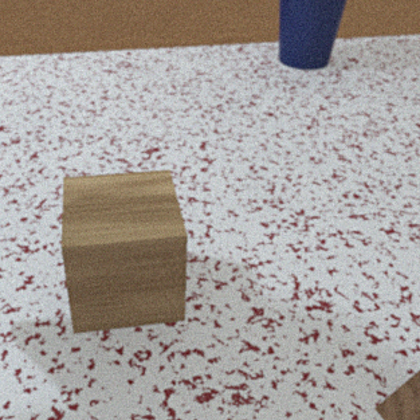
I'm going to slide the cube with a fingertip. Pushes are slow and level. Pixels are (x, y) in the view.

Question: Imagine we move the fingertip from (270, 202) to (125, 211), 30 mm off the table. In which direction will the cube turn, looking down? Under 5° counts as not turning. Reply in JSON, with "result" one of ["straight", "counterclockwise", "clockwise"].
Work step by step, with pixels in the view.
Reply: In the view, it goes mostly left.
The center of mass is at (123, 248). Projected to the push's height, it's at (123, 239).
The push's line passes above the center of mass.
Pushing left, above the center of mass, turns it counterclockwise.
Answer: {"result": "counterclockwise"}
